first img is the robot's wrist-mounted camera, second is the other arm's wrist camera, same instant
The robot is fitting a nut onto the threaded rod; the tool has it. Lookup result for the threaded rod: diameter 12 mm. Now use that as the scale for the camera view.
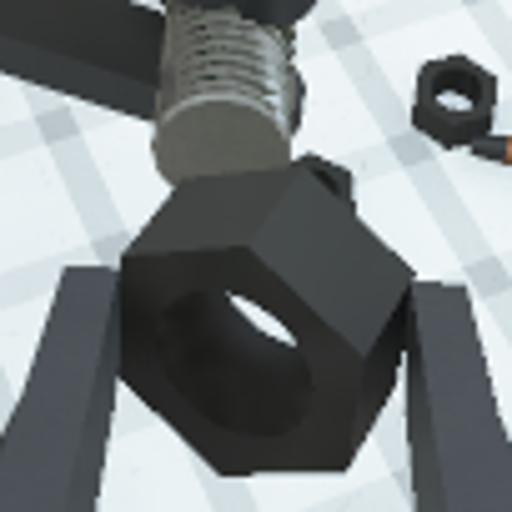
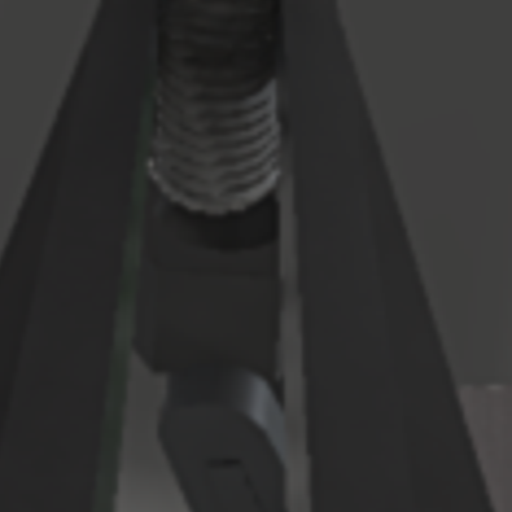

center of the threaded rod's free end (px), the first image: (221, 154)
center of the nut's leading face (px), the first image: (290, 278)
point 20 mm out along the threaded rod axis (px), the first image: (209, 324)
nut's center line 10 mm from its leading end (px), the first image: (233, 362)
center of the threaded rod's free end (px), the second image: (214, 157)
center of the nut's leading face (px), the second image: (221, 214)
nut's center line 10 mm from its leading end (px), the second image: (215, 313)
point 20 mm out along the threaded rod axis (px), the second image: (209, 302)
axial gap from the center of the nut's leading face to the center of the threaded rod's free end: 1.51 cm
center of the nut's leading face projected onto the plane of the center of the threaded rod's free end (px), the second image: (226, 104)
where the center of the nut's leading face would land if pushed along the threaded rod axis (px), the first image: (292, 153)
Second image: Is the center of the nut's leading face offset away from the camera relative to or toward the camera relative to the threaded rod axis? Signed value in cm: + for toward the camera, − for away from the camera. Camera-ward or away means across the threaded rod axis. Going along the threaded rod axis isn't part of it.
-0.58
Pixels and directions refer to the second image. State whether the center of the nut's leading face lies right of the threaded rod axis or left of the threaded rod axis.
right
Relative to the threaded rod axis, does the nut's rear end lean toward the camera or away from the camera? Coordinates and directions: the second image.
toward
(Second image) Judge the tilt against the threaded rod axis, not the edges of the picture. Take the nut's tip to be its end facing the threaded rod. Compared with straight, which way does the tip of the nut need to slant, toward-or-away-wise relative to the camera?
Toward the camera
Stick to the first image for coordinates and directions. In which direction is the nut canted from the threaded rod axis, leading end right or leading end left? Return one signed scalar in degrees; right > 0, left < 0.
23
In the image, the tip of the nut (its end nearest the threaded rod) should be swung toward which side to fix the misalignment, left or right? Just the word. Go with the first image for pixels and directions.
left
